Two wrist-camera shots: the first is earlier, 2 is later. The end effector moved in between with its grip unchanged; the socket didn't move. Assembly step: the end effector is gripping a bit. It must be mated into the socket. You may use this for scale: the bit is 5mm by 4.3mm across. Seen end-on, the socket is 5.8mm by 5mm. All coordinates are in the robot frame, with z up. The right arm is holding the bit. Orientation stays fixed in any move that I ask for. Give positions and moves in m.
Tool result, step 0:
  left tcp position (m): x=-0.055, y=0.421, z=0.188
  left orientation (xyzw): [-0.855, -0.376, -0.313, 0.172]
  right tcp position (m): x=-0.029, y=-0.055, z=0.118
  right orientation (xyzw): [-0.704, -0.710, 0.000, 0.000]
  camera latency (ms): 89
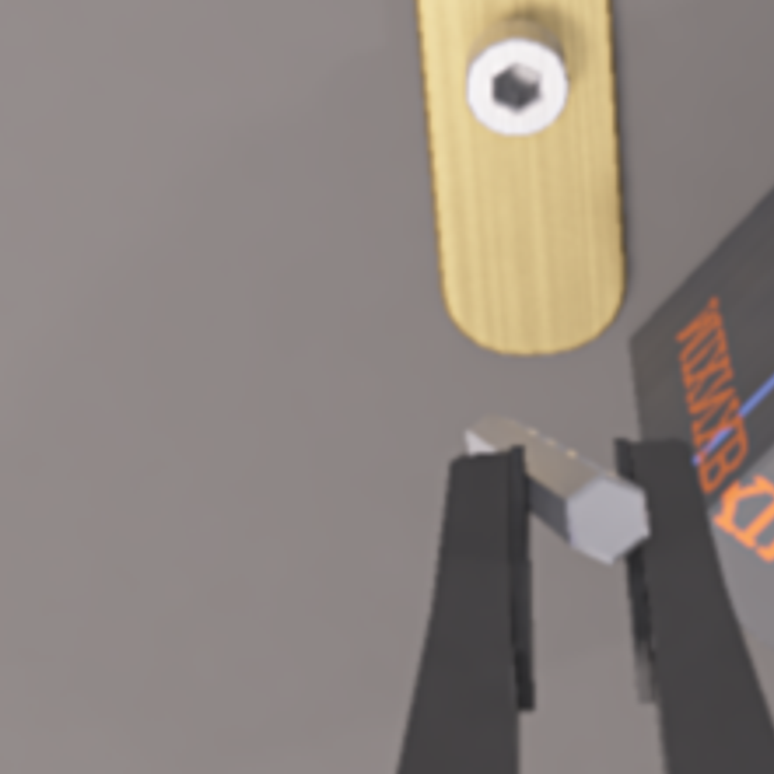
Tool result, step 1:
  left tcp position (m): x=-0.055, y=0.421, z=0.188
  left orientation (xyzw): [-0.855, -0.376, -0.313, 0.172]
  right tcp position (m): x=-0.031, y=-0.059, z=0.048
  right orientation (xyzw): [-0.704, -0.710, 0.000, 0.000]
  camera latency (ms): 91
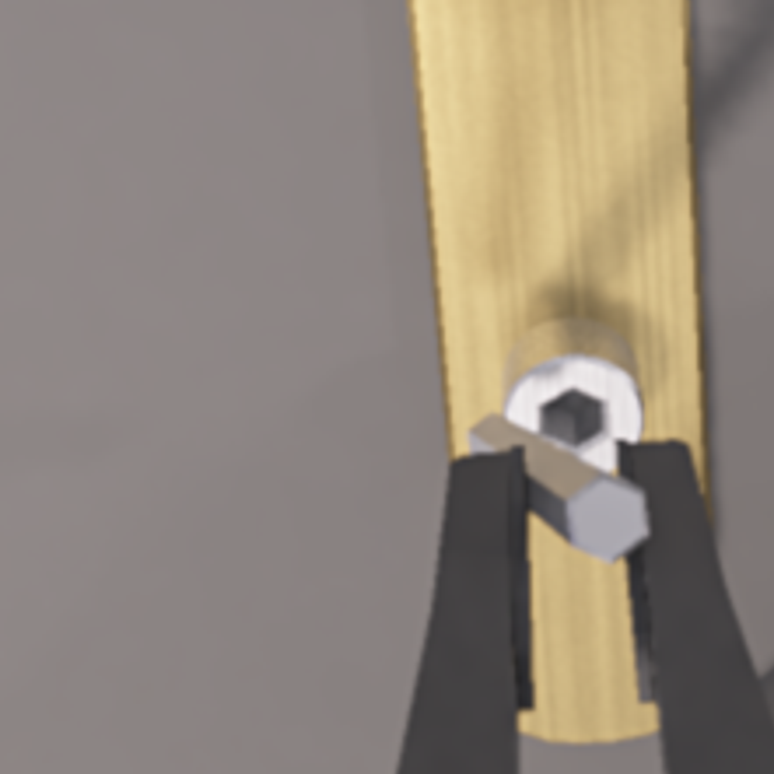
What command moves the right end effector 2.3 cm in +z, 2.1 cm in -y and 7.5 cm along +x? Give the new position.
x=0.044, y=-0.080, z=0.071
